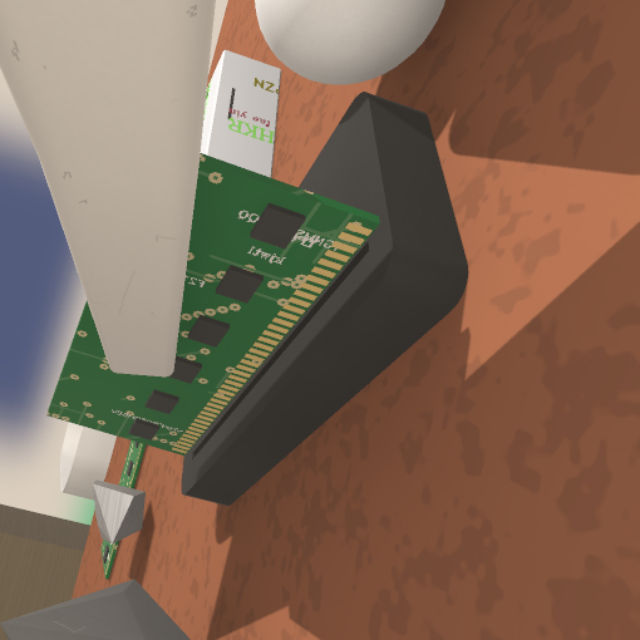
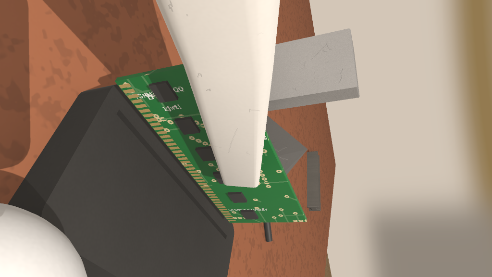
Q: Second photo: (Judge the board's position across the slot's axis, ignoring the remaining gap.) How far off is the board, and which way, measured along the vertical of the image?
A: 8 mm toward the top

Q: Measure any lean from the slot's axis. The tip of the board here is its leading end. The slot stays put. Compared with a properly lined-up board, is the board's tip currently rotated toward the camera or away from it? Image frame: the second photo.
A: The tip is rotated 2° away from the camera.

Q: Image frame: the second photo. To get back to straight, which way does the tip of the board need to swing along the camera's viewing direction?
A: Toward the camera

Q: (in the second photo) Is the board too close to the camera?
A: Yes.

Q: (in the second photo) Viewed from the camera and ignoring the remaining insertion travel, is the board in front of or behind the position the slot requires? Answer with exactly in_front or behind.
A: in_front
